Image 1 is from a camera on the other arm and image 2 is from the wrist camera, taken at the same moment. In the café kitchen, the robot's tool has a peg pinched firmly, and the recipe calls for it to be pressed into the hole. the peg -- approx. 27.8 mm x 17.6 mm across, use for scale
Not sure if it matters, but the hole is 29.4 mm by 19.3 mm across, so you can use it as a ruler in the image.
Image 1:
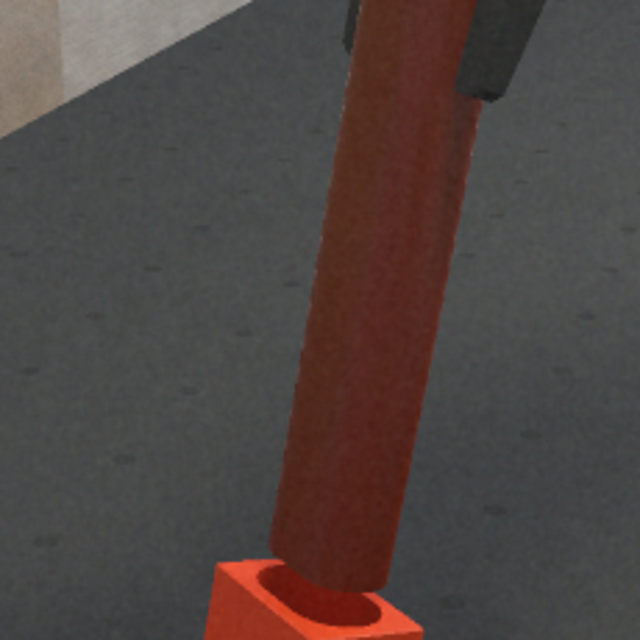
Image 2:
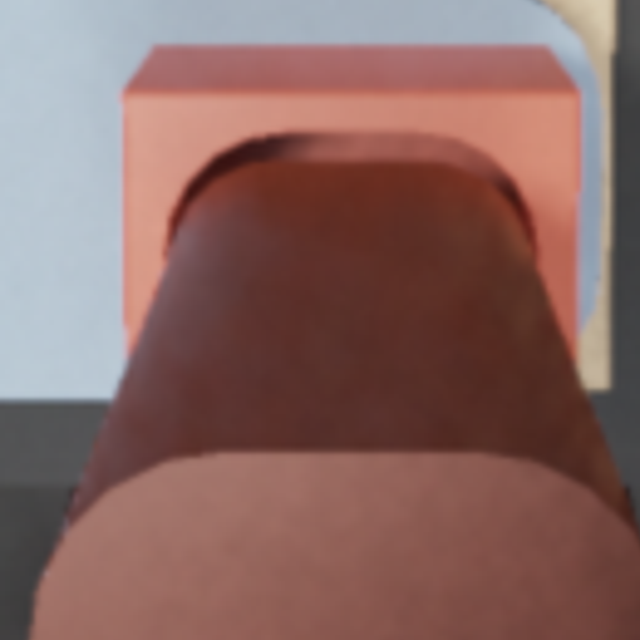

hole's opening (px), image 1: [318, 595]
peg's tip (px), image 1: [327, 563]
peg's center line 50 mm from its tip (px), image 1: [373, 311]
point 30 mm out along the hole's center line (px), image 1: [346, 449]
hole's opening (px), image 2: [351, 254]
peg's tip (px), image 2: [351, 273]
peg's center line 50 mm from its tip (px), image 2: [350, 385]
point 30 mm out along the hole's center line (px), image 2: [351, 313]
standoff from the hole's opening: 6.7 mm
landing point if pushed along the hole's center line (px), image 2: [351, 261]
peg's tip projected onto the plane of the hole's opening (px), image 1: [321, 594]

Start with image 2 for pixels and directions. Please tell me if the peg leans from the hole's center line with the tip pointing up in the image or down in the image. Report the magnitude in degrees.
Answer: 0°
